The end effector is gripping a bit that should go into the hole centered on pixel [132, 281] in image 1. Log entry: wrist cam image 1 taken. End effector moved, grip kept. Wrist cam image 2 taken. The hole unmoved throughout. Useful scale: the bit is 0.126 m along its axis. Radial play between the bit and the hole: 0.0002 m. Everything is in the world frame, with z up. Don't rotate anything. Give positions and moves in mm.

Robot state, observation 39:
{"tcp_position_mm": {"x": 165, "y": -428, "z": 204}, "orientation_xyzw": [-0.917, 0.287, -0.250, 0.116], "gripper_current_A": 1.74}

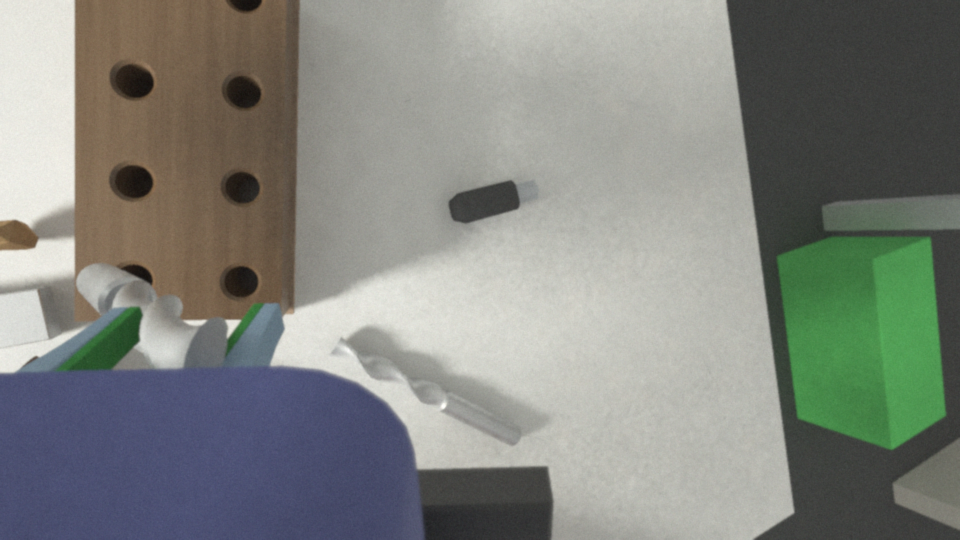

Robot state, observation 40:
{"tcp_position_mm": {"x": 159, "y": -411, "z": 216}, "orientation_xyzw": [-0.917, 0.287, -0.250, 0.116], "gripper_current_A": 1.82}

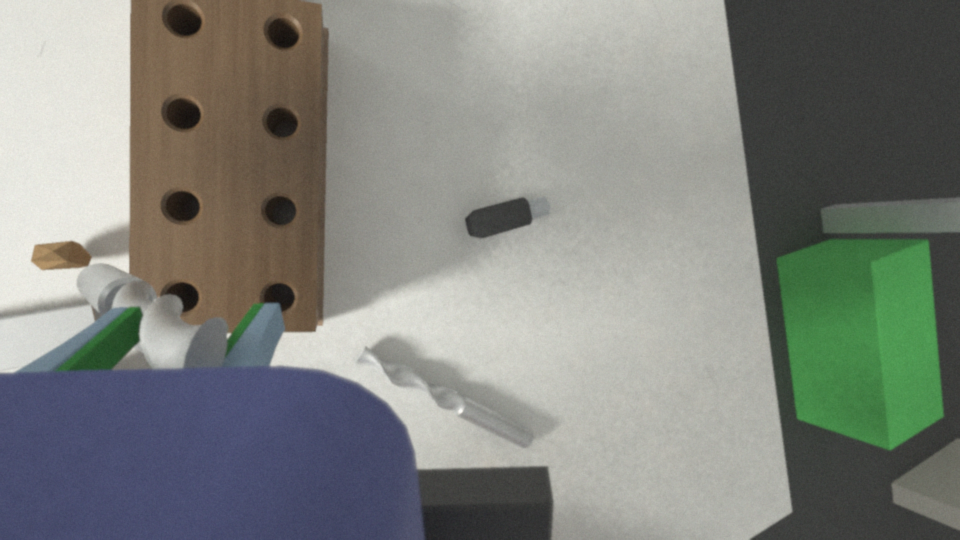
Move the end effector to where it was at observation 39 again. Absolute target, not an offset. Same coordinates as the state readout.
{"x": 165, "y": -428, "z": 204}
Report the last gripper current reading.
1.82 A
